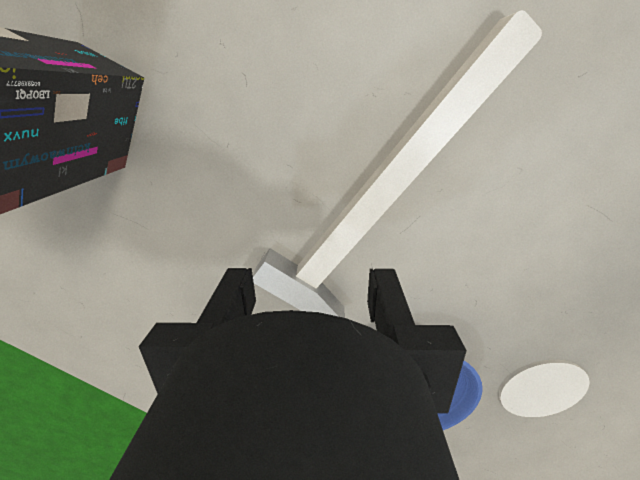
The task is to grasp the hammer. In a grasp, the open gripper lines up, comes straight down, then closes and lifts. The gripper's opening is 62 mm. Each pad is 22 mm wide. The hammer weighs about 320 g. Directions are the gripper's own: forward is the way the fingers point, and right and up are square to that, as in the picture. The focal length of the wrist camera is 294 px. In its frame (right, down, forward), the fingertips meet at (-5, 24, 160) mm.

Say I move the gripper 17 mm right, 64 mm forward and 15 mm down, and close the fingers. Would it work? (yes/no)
no

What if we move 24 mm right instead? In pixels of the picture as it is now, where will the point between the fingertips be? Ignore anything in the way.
(356, 285)

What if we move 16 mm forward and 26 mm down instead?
(313, 303)

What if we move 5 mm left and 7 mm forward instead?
(303, 277)

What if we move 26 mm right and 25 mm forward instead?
(354, 261)

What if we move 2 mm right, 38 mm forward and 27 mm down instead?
(318, 284)

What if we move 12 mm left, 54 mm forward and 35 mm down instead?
(300, 280)

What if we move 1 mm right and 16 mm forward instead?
(314, 268)
